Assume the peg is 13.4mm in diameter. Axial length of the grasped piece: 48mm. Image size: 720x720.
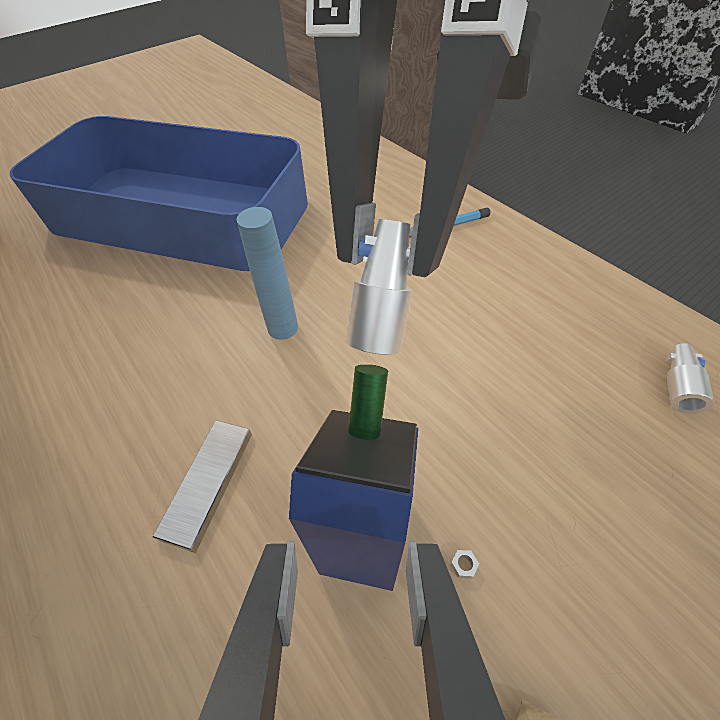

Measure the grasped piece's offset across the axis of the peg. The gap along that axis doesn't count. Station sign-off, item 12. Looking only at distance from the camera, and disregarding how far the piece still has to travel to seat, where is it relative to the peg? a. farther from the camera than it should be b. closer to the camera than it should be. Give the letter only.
a

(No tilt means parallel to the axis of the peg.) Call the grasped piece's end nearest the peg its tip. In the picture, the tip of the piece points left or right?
left

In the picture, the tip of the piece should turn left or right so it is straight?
right

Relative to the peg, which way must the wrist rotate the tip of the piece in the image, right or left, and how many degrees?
Right, 3 degrees
